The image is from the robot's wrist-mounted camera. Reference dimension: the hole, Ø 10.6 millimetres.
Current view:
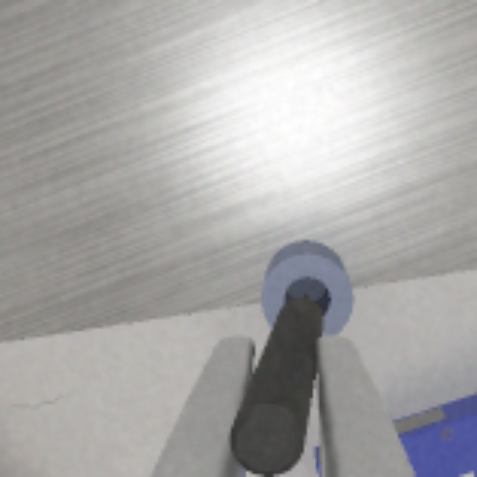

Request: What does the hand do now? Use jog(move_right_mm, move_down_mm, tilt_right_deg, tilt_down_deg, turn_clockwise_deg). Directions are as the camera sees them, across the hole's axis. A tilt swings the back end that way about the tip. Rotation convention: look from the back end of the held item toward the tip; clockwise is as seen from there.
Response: jog(0.1, 1.7, 4, 0, 0)
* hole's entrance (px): (307, 300)
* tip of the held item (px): (307, 297)
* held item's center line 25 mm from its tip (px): (300, 320)
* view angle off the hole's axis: 11°
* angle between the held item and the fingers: 16°
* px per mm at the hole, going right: 4.4

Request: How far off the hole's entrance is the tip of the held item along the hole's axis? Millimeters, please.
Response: Unclear when looking along the axis: roughly 0 to 20 mm. A side view would settle it.
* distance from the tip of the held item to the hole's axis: 1.7 mm
